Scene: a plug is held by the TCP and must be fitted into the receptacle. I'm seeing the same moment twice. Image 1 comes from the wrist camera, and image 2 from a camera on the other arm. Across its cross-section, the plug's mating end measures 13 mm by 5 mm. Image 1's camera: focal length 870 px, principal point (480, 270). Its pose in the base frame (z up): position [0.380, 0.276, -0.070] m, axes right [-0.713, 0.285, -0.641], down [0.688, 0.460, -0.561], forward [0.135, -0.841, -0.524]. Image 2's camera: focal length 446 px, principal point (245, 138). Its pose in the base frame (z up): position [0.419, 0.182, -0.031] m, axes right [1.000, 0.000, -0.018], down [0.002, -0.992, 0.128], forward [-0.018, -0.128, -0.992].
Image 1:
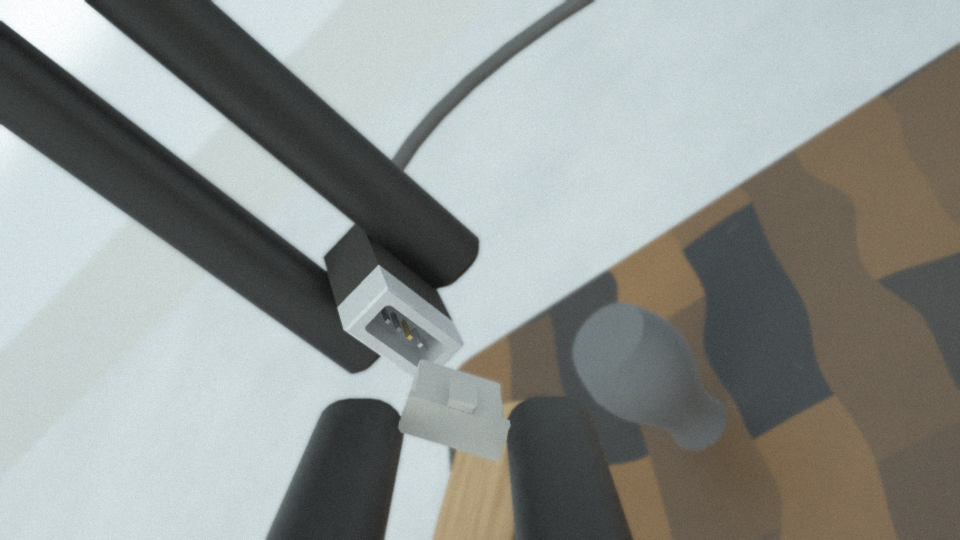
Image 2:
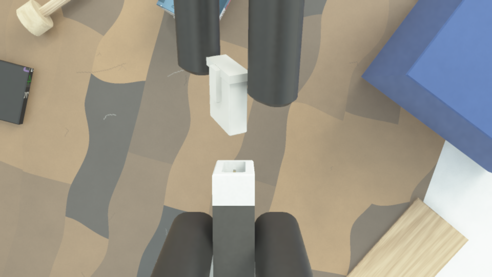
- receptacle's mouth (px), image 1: (406, 338)
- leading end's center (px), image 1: (455, 385)
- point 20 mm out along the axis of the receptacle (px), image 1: (435, 412)
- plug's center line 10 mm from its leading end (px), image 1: (454, 410)
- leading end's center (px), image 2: (227, 123)
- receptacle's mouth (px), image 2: (234, 166)
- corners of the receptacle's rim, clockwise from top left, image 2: (224, 161), (245, 161), (245, 172), (221, 172)
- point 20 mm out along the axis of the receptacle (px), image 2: (233, 86)
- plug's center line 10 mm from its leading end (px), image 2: (227, 88)
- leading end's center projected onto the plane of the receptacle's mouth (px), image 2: (228, 161)
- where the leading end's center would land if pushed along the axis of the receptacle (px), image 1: (439, 349)
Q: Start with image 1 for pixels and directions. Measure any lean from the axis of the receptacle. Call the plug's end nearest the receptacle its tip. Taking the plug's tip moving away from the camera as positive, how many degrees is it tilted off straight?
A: 19°
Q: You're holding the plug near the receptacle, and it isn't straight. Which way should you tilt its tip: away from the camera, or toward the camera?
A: toward
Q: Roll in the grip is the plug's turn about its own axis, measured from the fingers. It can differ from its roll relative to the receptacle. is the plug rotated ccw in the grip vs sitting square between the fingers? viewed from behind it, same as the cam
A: no
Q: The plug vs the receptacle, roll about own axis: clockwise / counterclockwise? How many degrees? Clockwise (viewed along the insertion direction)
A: 26 degrees counterclockwise
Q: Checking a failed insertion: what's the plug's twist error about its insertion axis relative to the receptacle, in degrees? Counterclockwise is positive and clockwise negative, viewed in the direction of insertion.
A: 26°
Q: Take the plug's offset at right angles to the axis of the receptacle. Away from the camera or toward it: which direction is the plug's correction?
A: Toward the camera.
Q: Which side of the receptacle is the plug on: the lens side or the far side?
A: the far side
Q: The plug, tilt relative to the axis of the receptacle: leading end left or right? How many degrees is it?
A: 10 degrees right
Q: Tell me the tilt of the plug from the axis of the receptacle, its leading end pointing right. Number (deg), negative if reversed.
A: 10
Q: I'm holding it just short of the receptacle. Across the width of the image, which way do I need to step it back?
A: To the left.
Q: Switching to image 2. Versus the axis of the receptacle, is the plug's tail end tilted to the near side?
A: yes
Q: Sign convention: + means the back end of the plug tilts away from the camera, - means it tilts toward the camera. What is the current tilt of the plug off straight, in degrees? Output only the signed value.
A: -21
